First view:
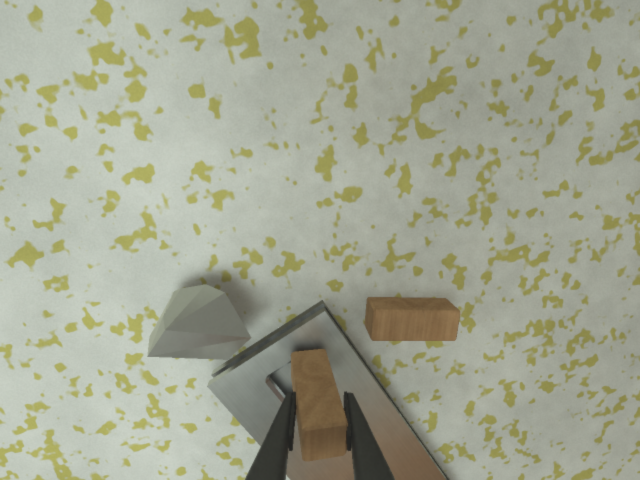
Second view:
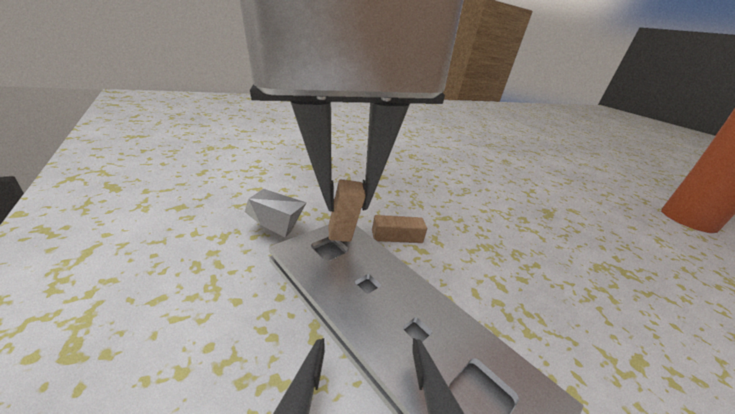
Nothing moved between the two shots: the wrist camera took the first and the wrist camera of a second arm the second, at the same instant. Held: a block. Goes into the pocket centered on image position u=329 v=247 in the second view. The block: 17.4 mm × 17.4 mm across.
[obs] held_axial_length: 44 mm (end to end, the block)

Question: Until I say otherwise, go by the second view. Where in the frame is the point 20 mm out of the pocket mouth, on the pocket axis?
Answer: (331, 225)
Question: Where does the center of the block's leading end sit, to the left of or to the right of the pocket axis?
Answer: right
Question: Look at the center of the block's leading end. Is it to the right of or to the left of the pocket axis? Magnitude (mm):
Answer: right, 6.3 mm
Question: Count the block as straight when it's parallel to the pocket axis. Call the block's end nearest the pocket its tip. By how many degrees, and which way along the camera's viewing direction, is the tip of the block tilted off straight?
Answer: 6° away from the camera
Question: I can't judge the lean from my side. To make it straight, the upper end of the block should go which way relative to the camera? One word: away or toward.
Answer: away
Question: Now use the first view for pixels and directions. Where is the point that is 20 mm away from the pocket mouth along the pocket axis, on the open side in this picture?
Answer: (293, 411)
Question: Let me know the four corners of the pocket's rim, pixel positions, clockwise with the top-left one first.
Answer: (266, 379), (297, 360), (317, 386), (287, 404)
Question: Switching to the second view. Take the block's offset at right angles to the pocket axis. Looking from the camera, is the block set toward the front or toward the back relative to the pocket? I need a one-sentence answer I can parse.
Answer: It is set toward the back.
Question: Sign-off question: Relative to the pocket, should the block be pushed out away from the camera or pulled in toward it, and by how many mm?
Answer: In toward the camera, 13.7 mm
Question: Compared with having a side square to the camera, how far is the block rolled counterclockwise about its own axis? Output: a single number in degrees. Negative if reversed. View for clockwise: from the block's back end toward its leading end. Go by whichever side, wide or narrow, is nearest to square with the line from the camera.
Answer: 14
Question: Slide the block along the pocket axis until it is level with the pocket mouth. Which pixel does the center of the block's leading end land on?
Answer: (339, 236)
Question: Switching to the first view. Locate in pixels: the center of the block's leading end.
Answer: (308, 363)
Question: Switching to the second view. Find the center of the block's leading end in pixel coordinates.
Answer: (339, 233)
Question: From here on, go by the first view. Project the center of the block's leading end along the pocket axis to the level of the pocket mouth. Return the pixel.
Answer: (307, 359)
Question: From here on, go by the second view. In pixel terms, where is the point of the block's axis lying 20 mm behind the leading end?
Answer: (344, 213)
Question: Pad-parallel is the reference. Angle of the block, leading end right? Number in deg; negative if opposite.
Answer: -10
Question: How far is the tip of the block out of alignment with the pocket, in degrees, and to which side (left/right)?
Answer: 6 degrees, left
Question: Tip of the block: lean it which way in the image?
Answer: Right
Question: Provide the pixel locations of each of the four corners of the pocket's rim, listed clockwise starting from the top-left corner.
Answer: (311, 245), (332, 236), (347, 250), (326, 259)
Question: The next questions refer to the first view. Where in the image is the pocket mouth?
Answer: (292, 382)
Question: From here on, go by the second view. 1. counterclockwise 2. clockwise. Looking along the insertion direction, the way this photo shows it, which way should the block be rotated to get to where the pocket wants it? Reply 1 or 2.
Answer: 1
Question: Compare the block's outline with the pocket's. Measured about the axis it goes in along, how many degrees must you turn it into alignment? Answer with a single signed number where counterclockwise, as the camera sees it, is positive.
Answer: +33 degrees
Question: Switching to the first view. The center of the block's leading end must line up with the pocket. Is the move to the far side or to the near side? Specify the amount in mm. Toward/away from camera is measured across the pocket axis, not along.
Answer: far side, 12.6 mm
